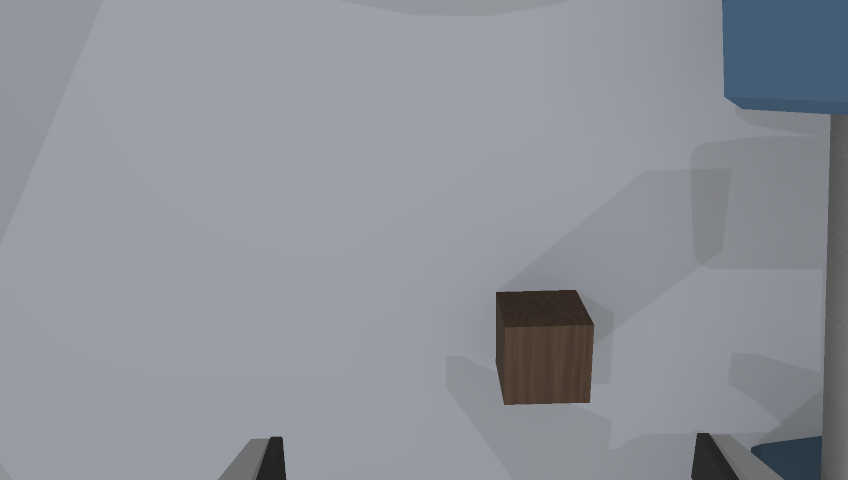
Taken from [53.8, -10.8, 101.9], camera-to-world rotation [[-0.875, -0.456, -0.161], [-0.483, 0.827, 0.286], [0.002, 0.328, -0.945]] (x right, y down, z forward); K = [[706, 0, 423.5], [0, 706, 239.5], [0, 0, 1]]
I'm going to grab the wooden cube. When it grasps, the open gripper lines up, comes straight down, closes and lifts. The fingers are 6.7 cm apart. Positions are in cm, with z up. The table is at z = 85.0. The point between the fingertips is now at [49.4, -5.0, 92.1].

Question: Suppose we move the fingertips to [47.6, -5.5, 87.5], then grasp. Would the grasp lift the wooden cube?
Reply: No

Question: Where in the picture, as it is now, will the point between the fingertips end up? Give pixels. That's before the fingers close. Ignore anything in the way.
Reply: [551, 348]

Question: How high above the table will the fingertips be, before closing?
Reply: 2.5 cm

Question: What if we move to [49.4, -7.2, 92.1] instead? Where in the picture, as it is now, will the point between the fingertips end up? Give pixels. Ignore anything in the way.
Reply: [561, 351]

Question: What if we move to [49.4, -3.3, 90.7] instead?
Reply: [435, 479]

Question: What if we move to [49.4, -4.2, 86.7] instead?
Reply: [451, 341]

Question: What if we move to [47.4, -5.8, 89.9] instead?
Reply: [586, 399]
